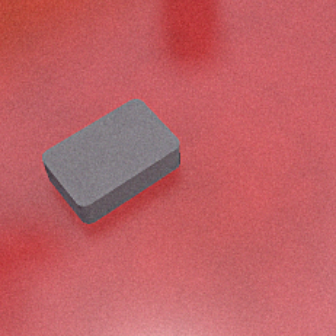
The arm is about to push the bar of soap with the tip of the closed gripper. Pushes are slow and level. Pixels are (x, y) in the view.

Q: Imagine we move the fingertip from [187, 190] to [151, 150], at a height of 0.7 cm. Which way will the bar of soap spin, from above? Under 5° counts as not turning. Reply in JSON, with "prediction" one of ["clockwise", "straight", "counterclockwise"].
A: {"prediction": "counterclockwise"}
